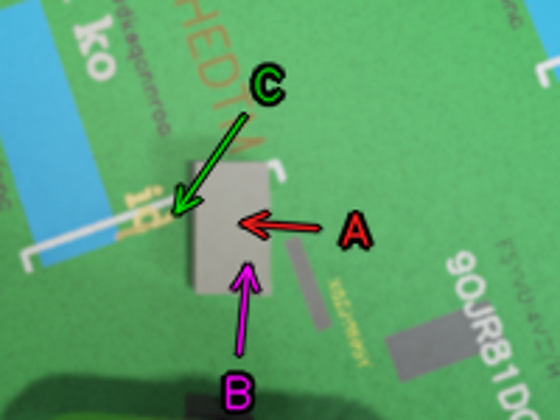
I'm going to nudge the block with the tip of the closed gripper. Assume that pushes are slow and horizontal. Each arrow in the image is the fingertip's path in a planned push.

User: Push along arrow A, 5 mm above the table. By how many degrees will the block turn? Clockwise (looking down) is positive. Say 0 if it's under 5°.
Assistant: 0
